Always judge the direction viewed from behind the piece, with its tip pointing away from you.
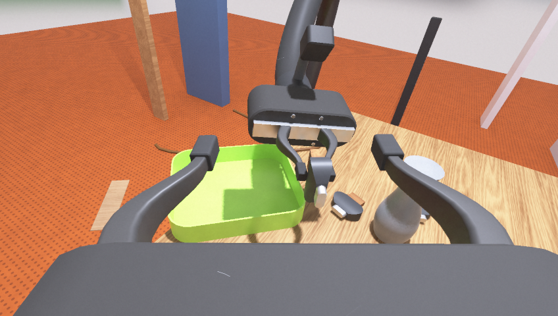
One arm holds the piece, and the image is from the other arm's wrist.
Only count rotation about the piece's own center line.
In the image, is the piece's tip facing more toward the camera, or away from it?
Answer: toward

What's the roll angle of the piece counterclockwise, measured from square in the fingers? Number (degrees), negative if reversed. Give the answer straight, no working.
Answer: -7
